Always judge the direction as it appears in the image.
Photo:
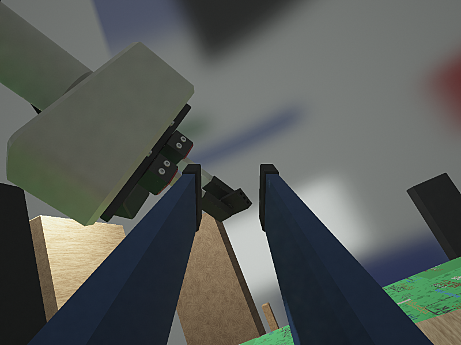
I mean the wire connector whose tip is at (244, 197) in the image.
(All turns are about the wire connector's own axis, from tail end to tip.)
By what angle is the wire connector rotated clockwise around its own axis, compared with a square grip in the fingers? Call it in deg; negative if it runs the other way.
17
